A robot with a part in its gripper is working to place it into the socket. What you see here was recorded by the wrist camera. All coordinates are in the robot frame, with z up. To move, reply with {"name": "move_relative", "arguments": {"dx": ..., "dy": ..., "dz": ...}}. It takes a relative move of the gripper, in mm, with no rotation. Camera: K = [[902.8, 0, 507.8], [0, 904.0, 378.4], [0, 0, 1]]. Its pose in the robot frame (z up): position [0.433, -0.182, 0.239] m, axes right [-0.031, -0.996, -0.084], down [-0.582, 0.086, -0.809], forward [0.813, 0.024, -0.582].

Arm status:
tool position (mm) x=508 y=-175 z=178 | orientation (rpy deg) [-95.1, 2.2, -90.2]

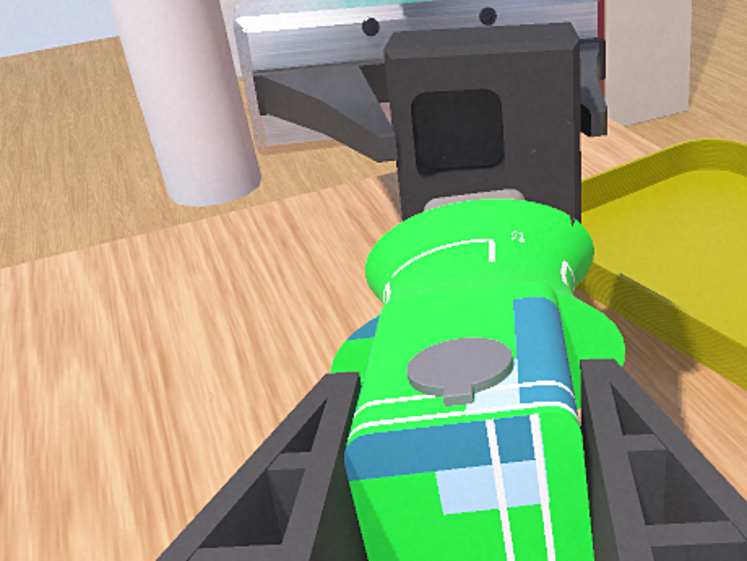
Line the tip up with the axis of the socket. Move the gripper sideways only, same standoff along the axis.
{"name": "move_relative", "arguments": {"dx": 1, "dy": 4, "dz": 5}}
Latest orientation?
[-95.1, 2.2, -90.2]
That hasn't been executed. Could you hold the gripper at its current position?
{"name": "move_relative", "arguments": {"dx": 0, "dy": 0, "dz": 0}}
